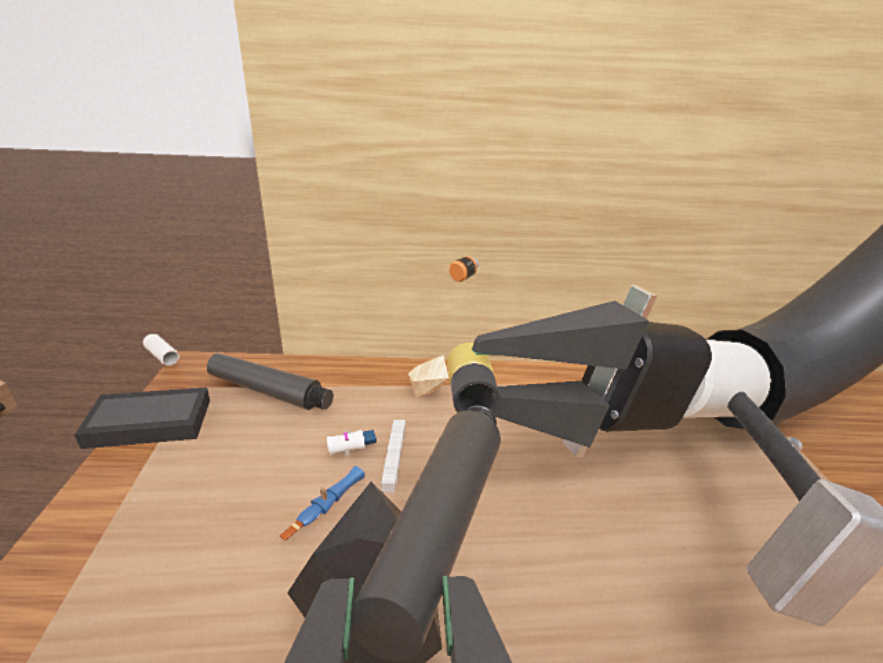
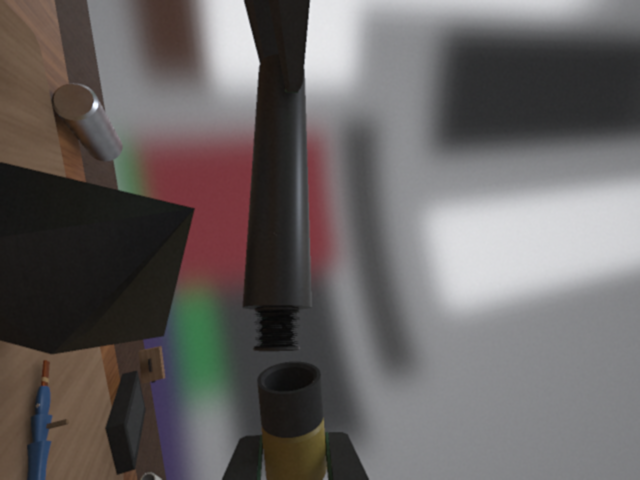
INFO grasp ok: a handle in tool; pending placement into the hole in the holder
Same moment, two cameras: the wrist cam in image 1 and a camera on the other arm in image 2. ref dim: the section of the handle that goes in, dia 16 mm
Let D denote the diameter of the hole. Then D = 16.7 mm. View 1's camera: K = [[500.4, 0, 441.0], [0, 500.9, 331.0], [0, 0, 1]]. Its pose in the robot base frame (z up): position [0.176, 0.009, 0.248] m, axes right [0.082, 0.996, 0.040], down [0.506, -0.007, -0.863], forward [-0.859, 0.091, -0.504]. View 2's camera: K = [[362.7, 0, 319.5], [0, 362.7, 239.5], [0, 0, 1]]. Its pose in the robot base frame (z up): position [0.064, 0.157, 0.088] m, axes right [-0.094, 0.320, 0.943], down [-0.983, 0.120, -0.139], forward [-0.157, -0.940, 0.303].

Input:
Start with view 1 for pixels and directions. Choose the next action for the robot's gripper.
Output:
Swing the handle's back end 17.2° right and 14.8° away from the camera, pivoting on its tip. Shift the handle 0.08 cm right and 0.34 cm toward the camera. Then guide it straight in.
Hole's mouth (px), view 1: [476, 401]
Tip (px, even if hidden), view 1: [479, 421]
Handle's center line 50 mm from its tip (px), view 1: [449, 487]
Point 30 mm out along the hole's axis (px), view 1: [486, 446]
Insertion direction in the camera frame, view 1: [-0.07, -0.47, 0.88]
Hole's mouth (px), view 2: [289, 376]
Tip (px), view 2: [276, 350]
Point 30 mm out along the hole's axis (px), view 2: [282, 289]
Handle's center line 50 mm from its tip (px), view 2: [279, 206]
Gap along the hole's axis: 0.98 cm
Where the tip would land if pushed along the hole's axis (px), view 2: [278, 378]
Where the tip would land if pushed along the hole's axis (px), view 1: [476, 407]

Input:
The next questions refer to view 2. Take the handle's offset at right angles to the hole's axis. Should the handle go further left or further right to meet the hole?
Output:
right

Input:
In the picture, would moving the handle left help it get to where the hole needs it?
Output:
No

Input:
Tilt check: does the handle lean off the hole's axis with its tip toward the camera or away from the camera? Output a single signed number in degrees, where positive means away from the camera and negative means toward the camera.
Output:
-21.9
